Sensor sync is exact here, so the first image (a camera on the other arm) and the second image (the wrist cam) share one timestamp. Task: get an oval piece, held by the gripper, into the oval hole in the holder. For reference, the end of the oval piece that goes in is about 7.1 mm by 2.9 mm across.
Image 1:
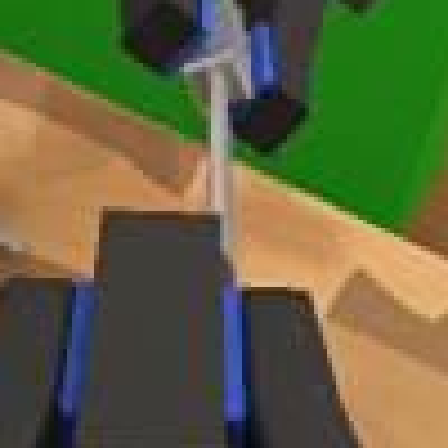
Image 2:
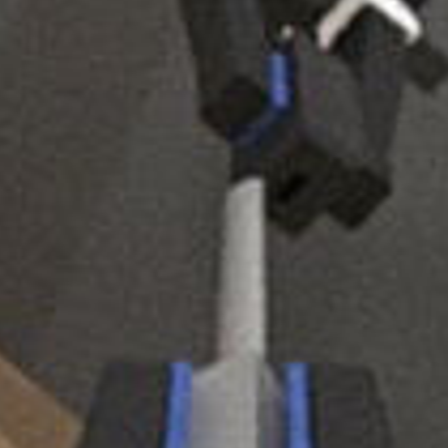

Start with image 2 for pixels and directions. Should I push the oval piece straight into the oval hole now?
Not yet. Turn the oval piece 23° anticlockwise, as seen from its tail end. Shift the oval piece 8.0 mm to the right and 3.7 mm away from the viewer. Then guide it straight in.
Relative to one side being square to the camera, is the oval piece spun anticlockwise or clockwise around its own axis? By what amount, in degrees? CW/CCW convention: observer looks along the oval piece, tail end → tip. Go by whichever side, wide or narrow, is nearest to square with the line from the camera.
Can't tell exactly from this view: somewhere between 7° anticlockwise and 35° anticlockwise. I'd look again from closer, or from another side.
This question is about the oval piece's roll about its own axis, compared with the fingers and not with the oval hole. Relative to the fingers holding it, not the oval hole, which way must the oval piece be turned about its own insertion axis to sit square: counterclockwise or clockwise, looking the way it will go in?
Clockwise
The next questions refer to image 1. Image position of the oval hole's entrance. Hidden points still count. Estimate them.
(161, 280)
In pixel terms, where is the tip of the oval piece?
(223, 269)
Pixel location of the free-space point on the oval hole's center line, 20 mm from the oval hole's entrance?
(164, 201)
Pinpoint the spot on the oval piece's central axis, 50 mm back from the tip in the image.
(218, 102)
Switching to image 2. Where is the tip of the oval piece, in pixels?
(244, 189)
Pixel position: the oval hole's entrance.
(290, 190)
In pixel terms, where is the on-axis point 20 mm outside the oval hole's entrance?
(292, 246)
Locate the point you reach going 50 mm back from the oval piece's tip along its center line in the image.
(240, 356)
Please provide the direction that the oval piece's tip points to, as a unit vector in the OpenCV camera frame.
[0.00, -0.39, 0.92]
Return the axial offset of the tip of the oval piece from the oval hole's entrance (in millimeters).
6.8 mm
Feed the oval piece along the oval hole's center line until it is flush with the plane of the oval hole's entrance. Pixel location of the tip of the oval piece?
(244, 172)
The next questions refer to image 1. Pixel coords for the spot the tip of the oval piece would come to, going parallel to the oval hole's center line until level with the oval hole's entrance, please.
(224, 298)
